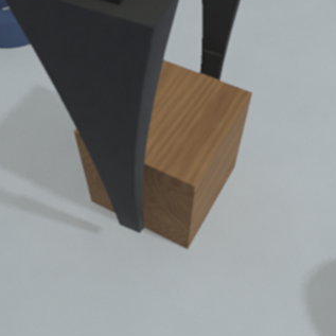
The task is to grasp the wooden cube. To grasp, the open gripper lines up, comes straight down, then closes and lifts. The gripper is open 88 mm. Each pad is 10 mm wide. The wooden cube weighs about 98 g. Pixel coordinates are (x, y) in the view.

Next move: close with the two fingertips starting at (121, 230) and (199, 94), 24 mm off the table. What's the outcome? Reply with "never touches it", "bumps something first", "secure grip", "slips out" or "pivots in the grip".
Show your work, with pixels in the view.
Way in: clear.
The fingers overlap it by 31 mm from their tips.
Width at the pads: 54 mm
Once gripped, the pads press on it about 5° from head-on.
Weight: about 98 g
Center of mass: (165, 151), 0 mm horizontally from the middle of where it's gripped
The pads can hold that.
Answer: secure grip
